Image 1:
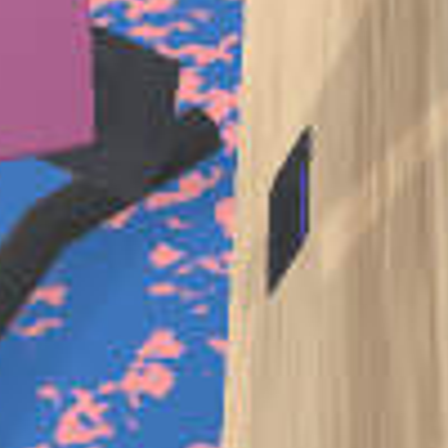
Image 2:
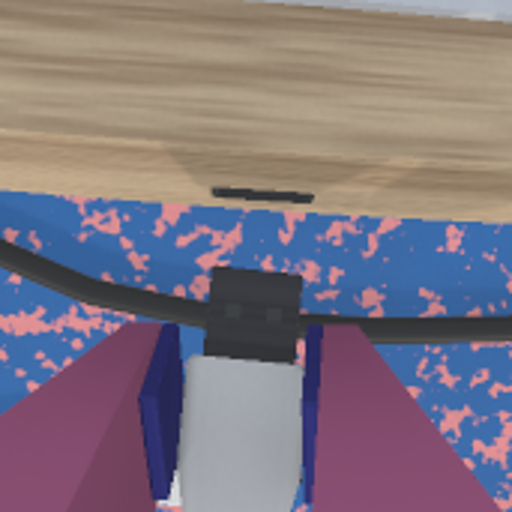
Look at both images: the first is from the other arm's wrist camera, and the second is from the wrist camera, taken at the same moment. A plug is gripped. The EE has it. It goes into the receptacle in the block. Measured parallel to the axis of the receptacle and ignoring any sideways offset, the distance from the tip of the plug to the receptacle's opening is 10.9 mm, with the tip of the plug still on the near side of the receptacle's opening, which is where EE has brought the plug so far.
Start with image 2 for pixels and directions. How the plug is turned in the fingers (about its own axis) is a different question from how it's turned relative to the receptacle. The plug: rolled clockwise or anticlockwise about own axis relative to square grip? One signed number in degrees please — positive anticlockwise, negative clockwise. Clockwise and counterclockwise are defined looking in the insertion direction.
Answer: -7
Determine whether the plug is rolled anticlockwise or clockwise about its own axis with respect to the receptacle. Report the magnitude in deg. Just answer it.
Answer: Clockwise, 1 degree
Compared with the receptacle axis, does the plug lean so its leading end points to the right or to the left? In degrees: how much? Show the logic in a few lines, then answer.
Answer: Leading end at (257, 272)
30 mm back along its center line: (236, 497)
If it were straight, that would be at (246, 498)
The difference has a component of 9.9 px to the left
At about 7.75 px/mm, that's 9.9 / 7.75 = 1.3 mm
Its tail end leans asin(1.3 / 30) = 2° that way, so its leading end points to the right
So: Right, 2 degrees
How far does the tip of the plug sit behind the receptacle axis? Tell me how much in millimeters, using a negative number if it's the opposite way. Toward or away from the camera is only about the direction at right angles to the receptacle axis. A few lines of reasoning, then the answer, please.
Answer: Image 2: leading end at (257, 272), receptacle at (262, 195)
Image 1: leading end at (162, 132), receptacle at (288, 210)
Let g be the gap along the axis, d the offset away from image 2's camera, and s the offset to the right in image 2
s ≈ -0.1 mm
In image 2 it looks 10.2 mm out along the axis: 0.98 g + 0.22 d = 10.2
In image 1 it looks -1.6 mm across the axis (down is positive): 0.84 d + 0.55 s = -1.6
Solving: g = 10.8 mm, d = -1.8 mm
So: -1.8
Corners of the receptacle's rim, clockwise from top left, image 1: (305, 135), (302, 238), (271, 286), (275, 183)
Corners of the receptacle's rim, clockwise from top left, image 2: (217, 188), (308, 194), (305, 202), (217, 196)
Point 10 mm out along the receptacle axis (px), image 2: (258, 267)
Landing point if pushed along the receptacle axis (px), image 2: (261, 192)
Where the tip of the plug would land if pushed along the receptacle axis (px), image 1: (300, 190)
